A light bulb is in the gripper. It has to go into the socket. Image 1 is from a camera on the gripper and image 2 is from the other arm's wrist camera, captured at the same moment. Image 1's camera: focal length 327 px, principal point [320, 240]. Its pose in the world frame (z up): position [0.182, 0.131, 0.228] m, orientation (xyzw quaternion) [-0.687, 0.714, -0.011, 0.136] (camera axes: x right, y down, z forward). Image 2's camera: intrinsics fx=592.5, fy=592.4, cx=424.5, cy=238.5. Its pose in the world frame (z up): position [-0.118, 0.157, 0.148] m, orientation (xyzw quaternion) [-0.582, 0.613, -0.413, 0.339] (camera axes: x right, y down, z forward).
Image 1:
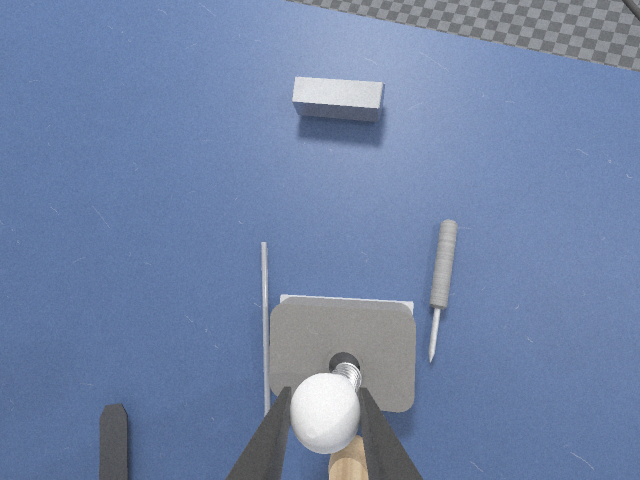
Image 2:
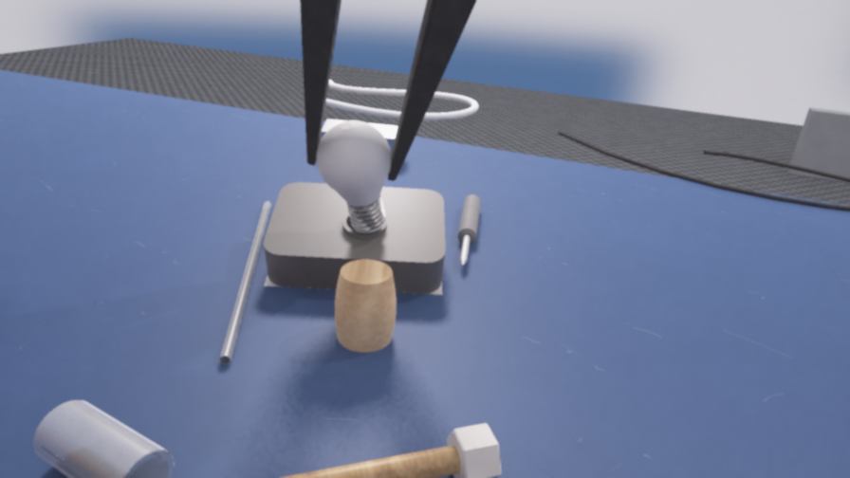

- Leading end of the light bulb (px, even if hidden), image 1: [347, 376]
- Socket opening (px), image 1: [344, 367]
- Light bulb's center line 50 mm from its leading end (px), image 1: [314, 427]
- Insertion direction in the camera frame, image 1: [0.19, -0.05, 0.98]
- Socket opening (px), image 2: [364, 221]
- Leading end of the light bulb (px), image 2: [369, 223]
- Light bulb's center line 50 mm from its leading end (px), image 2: [348, 133]
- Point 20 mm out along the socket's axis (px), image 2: [364, 187]
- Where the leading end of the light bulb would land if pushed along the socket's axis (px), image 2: [369, 226]
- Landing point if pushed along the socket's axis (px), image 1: [348, 374]
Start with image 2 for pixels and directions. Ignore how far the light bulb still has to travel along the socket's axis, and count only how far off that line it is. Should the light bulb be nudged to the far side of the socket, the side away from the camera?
Yes
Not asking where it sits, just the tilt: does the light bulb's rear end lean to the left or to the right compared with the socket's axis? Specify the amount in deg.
Left, 11 degrees
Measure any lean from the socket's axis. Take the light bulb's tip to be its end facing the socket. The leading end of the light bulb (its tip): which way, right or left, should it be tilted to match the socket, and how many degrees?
Left, 11°
